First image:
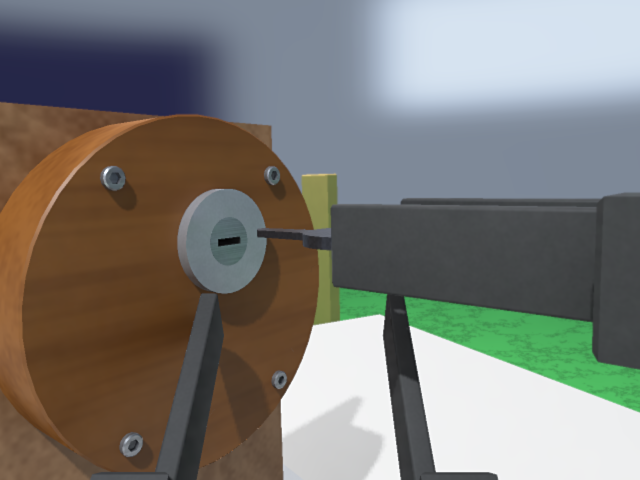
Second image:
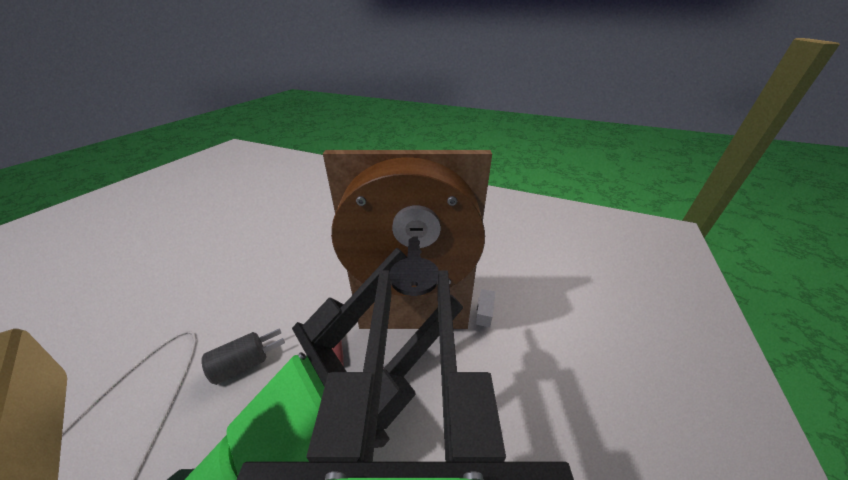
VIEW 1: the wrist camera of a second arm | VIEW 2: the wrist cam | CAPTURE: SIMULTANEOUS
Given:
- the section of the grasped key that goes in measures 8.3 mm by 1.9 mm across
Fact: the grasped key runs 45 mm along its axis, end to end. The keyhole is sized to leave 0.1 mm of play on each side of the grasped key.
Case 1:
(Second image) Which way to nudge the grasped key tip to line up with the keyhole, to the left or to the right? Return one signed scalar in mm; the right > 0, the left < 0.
0
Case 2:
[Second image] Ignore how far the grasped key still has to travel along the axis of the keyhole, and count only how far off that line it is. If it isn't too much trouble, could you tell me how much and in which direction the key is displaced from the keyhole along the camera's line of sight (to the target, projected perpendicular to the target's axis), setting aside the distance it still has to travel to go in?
3 mm toward the camera
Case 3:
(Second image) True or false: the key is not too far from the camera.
True
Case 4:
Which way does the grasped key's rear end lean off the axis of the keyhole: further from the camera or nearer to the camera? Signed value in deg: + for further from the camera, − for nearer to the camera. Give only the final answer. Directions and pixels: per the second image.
0.0
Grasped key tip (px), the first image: [260, 231]
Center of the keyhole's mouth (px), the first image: [229, 241]
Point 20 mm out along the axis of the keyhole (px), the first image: [278, 245]
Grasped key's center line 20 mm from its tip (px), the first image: [315, 235]
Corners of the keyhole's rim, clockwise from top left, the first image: [217, 239], [240, 236], [240, 243], [218, 246]
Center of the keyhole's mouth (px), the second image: [416, 229]
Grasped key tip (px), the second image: [415, 237]
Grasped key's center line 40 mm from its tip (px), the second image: [414, 286]
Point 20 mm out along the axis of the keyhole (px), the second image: [415, 249]
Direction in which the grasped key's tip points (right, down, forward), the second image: [0.00, -0.61, 0.80]
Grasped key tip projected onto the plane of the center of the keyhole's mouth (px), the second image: [416, 225]
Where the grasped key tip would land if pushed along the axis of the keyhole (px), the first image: [228, 229]
